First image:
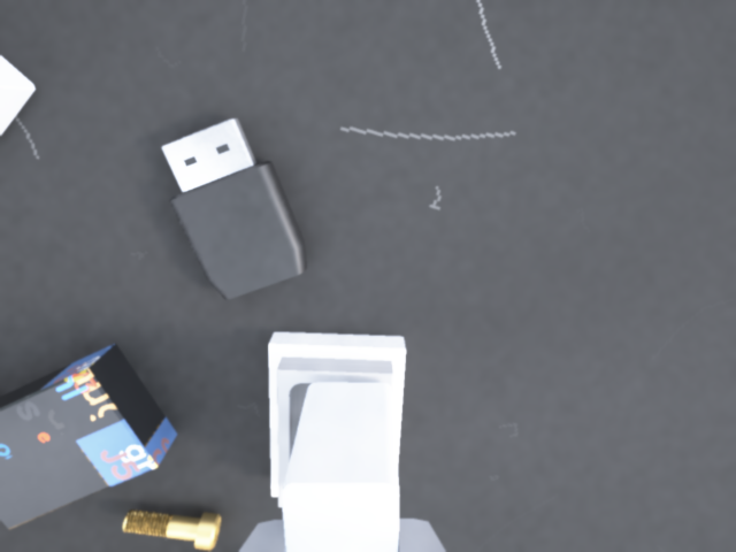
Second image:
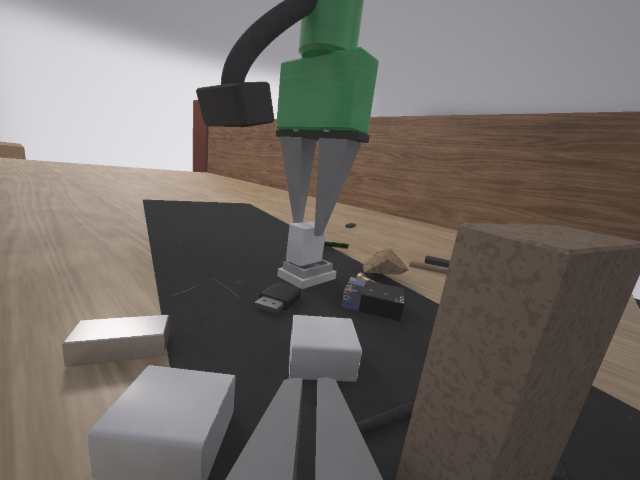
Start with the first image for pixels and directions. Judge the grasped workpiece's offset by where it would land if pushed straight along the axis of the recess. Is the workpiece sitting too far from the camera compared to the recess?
No

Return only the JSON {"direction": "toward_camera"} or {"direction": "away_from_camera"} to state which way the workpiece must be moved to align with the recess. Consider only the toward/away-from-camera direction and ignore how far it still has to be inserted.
{"direction": "away_from_camera"}

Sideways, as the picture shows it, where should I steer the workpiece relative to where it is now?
Further left

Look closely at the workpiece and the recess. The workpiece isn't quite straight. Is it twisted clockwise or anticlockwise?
anticlockwise

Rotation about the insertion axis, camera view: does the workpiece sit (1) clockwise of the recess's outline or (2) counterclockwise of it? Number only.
2

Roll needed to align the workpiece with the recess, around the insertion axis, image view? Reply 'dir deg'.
cw 3
